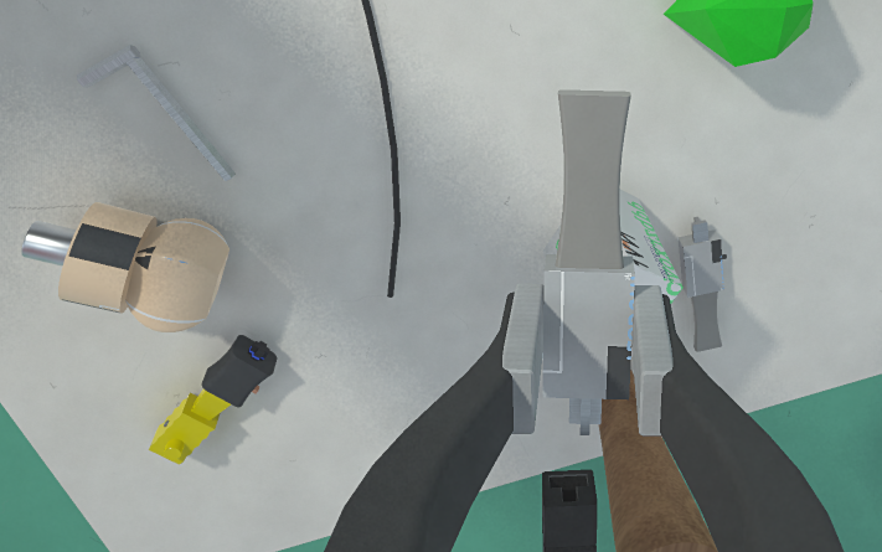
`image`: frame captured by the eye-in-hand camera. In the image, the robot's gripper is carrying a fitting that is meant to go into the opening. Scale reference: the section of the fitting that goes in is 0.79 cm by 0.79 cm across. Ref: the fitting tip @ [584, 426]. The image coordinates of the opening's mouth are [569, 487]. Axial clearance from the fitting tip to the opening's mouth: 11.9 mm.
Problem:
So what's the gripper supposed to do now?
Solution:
Tilt the fitting's tail end 2.6 degrees nearer to the camera, pivoting on its tip. Twist it 5.3 degrees anticlockwise, as seen from its tail end. Move the fitting 3.7 mm to the left and 7.7 mm nearer to the camera. Then guide it straight in.

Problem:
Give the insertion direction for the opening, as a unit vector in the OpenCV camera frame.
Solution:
[-0.01, 0.94, 0.34]

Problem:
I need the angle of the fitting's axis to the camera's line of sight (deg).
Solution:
56.9 degrees

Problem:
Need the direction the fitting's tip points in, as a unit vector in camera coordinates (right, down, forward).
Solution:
[-0.03, 0.96, 0.30]

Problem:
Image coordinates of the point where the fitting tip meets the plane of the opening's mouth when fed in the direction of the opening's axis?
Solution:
[584, 466]

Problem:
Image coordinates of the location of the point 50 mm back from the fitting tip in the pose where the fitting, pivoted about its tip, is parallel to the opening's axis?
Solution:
[587, 238]

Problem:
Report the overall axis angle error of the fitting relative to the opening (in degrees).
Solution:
2.7 degrees
